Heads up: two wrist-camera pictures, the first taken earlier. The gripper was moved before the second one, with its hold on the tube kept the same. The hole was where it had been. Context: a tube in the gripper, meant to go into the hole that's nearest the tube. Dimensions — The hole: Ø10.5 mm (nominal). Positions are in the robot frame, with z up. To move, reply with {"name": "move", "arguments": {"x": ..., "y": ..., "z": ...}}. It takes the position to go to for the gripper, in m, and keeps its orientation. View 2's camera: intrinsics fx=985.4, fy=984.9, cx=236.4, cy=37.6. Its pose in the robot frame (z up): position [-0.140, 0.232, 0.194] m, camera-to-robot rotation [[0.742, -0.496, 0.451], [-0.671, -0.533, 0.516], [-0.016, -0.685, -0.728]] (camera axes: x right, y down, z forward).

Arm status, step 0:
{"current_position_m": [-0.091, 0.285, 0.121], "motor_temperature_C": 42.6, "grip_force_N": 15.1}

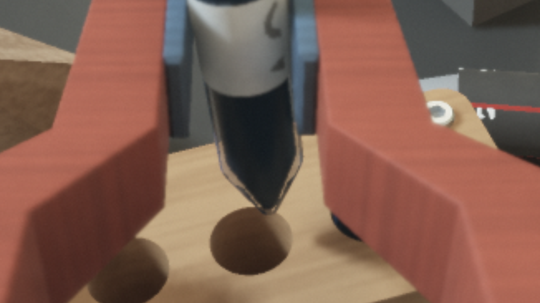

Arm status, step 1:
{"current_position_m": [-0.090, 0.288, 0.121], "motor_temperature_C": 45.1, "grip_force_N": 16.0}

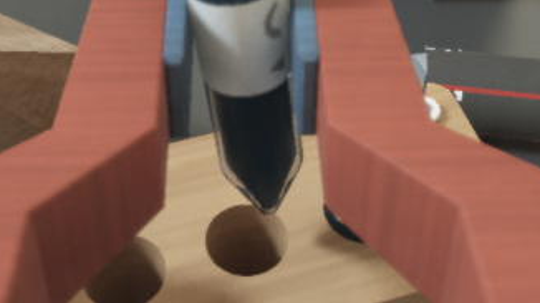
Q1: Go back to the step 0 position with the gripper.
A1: {"name": "move", "arguments": {"x": -0.091, "y": 0.285, "z": 0.121}}
